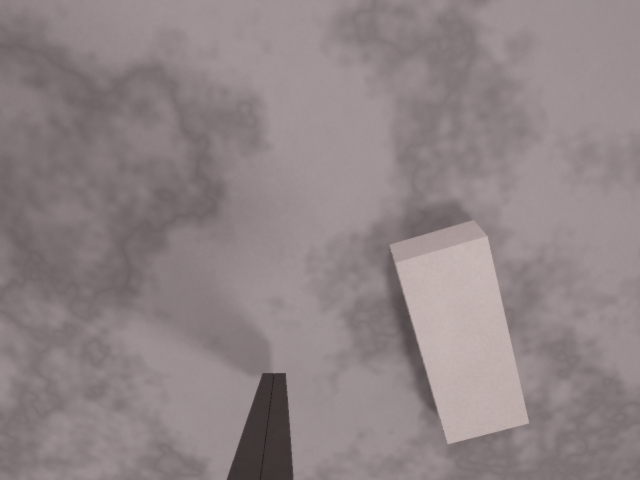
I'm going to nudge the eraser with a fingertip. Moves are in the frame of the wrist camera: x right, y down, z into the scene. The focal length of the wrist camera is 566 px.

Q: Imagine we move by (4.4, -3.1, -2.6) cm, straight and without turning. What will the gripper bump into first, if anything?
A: Nothing

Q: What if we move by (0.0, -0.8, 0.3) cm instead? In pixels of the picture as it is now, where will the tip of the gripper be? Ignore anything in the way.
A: (275, 355)

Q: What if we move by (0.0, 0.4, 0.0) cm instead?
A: (274, 399)
